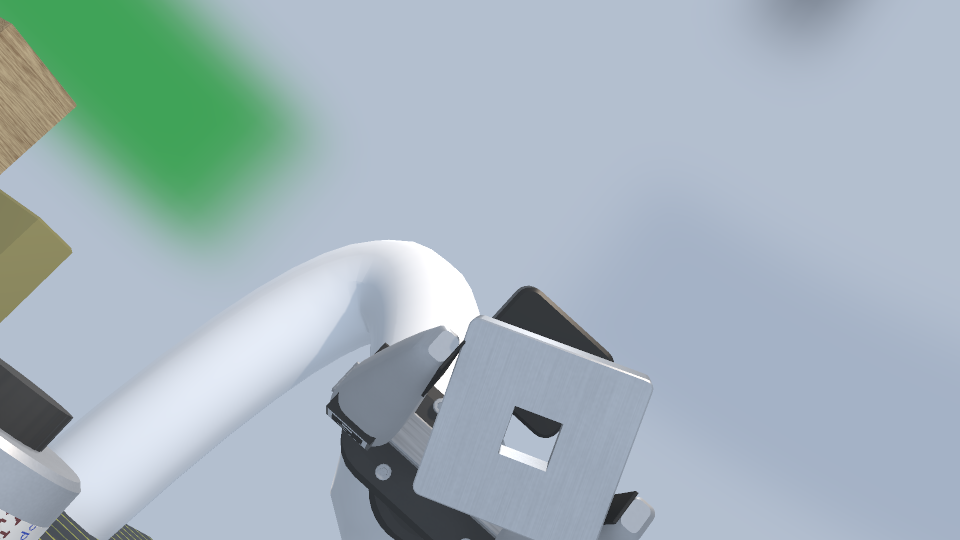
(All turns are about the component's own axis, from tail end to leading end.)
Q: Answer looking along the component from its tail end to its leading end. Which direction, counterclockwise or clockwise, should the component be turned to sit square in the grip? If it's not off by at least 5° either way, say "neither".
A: Counterclockwise
